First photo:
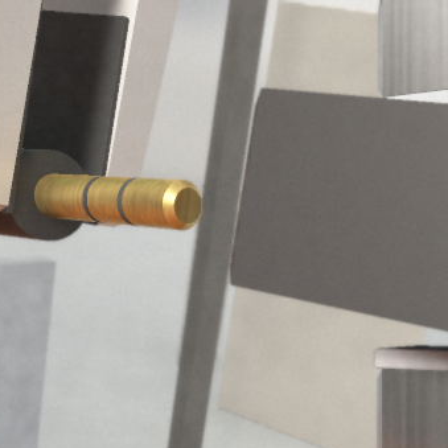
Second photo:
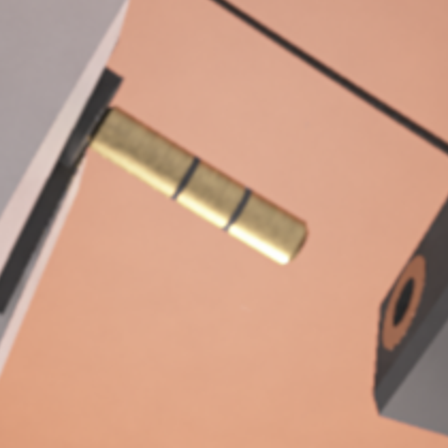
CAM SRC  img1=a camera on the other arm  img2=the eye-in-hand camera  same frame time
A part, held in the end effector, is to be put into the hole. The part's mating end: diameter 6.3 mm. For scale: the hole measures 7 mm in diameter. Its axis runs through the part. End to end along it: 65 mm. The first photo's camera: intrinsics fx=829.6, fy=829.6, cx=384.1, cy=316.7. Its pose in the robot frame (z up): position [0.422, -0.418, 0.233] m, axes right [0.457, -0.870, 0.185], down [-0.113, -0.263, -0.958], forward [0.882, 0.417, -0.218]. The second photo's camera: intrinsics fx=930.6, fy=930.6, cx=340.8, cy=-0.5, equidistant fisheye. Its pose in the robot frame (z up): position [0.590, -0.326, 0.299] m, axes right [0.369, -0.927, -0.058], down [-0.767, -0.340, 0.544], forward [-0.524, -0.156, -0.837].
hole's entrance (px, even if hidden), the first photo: (286, 204)
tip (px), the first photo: (188, 205)
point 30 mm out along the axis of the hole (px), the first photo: (96, 174)
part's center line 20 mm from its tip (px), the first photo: (91, 198)
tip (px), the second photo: (299, 246)
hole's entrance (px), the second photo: (403, 302)
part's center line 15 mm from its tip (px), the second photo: (198, 186)
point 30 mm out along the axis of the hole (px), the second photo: (184, 220)
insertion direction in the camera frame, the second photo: [0.92, 0.38, 0.09]
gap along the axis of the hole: 15.2 mm
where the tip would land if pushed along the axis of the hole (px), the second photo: (408, 285)
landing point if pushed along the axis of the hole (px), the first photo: (289, 222)
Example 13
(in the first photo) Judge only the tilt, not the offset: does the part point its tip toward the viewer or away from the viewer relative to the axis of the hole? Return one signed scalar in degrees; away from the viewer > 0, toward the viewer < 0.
-10
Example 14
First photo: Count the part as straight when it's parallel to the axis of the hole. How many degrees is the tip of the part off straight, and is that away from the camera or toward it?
10°, toward the camera
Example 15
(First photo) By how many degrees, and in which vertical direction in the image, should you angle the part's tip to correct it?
4° down
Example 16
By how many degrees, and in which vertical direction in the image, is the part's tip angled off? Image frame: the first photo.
4° up
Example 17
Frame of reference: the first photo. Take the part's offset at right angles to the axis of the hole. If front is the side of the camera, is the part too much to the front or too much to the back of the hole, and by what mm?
Too much to the back, 1.2 mm.
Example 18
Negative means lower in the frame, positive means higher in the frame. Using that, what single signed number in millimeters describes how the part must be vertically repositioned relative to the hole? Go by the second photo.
-2.2 mm
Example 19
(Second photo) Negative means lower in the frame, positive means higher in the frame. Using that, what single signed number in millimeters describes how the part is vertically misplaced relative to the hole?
+2.2 mm
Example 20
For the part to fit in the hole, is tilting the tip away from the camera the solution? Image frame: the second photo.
No
